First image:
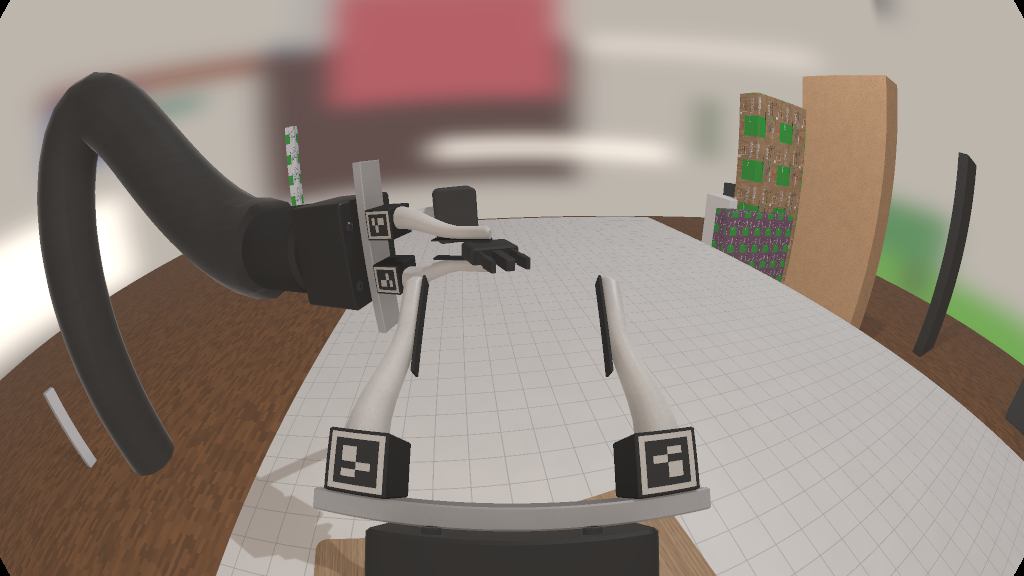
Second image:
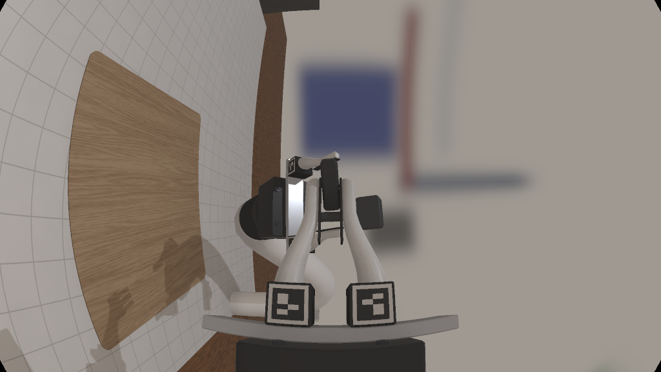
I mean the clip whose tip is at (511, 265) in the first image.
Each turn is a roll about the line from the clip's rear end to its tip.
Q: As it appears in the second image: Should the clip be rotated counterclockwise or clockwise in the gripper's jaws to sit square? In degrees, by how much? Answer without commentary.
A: 4° clockwise

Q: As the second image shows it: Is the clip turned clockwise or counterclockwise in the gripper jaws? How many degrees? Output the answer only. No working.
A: 4° counterclockwise

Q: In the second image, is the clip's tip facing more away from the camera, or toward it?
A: Away
